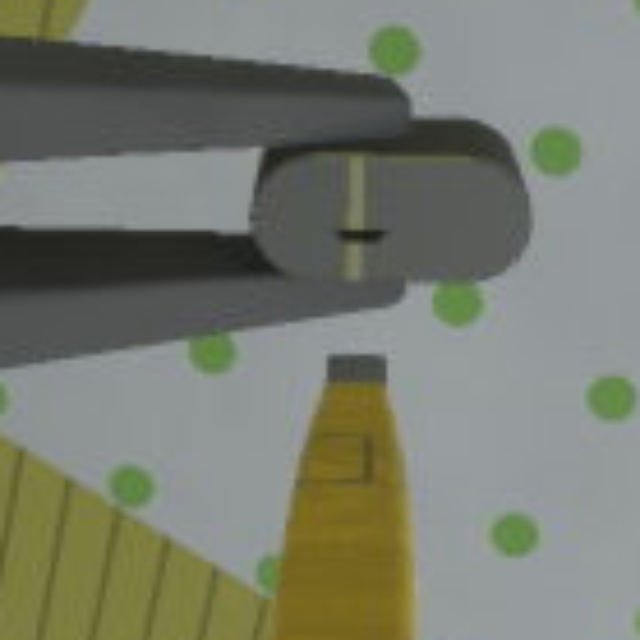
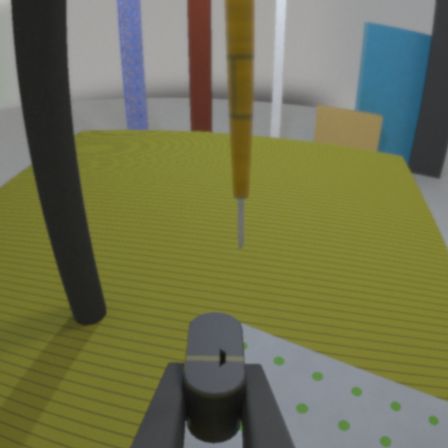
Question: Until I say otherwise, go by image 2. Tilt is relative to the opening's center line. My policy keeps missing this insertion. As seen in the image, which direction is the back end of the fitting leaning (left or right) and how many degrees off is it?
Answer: Left, 2 degrees

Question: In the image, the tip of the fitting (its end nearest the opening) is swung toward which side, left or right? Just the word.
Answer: right

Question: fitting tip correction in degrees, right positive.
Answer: -2

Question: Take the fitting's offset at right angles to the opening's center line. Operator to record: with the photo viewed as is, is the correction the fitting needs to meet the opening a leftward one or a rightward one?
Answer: Leftward

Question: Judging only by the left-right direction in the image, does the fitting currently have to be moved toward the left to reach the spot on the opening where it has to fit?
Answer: Yes
